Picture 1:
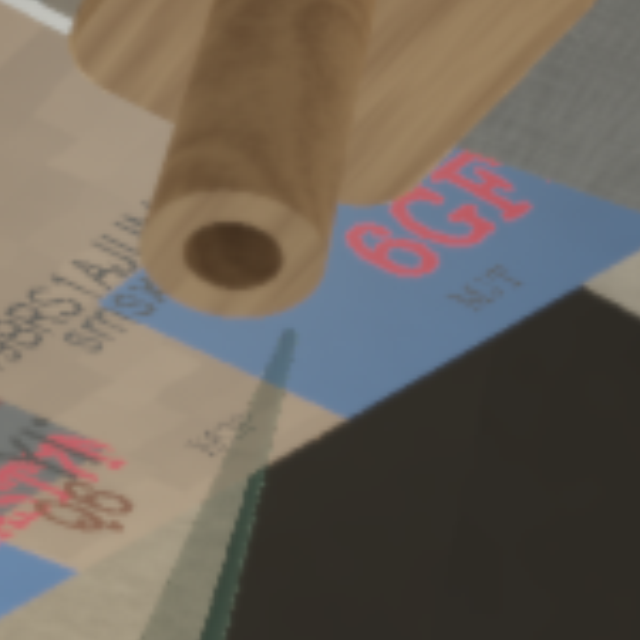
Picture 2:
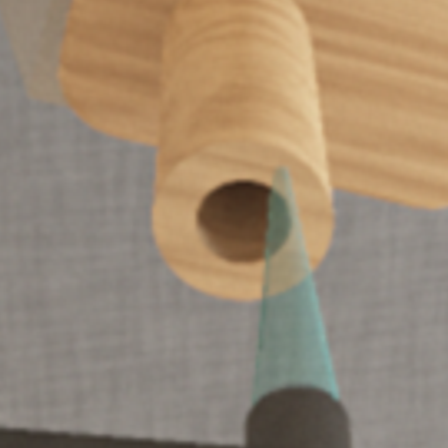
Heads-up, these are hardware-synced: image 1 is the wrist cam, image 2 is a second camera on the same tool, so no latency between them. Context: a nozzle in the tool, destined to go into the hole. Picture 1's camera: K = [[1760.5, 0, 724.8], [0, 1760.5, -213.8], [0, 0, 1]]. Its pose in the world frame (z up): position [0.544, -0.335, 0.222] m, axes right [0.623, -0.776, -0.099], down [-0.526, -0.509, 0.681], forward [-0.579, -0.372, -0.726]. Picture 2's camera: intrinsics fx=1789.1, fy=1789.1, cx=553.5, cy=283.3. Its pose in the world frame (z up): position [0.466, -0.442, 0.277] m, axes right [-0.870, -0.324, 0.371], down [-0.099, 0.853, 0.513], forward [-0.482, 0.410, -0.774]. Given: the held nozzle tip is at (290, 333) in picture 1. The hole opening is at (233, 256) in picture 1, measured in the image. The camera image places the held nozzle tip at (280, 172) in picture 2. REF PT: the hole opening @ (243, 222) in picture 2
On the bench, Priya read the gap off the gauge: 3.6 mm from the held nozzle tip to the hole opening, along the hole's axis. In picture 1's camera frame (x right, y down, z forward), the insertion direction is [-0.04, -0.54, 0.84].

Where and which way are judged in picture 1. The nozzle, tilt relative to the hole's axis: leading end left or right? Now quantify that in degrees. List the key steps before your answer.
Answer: Leading end at (290, 333)
20 mm back along its center line: (214, 551)
If it were straight, that would be at (244, 559)
The difference has a component of 31.8 px left
At about 14.36 px/mm, that's 31.8 / 14.36 = 2.2 mm
Its tail end leans asin(2.2 / 20) = 6° that way, so its leading end points right
Final answer: right, 6 deg
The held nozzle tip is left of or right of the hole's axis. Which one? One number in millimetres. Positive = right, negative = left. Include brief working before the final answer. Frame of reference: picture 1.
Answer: Leading end at (290, 333), hole at (233, 256)
Gap along the axis ≈ 3.6 mm
Pushed straight in, it lands at (297, 298)
Its miss has a component of 72.3 px right
Scale that way ≈ 12.51 px/mm
Offset = 72.3 / 12.51 = 5.8 mm
Final answer: +5.8
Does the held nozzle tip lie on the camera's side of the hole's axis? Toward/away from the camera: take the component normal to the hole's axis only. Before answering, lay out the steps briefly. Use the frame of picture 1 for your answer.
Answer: Picture 1: leading end at (290, 333), hole at (233, 256)
Picture 2: leading end at (280, 172), hole at (243, 222)
Let g be the gap along the axis, d the offset away from picture 1's camera, and s the offset to the right in picture 1
s ≈ 5.8 mm
In picture 1 it looks 5.1 mm out along the axis: 0.75 g + 0.66 d - 0.02 s = 5.1
In picture 2 it looks 3.1 mm across the axis (right is positive): 0.99 d - 0.11 s = 3.1
Solving: g = 3.6 mm, d = 3.8 mm
Final answer: no
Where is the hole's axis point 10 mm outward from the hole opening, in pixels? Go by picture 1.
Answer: (208, 357)
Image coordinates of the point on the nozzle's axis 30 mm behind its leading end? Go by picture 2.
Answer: (295, 406)
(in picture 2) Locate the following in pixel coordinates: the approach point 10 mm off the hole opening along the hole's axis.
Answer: (245, 279)
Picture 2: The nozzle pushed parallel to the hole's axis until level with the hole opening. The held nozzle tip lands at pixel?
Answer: (279, 154)
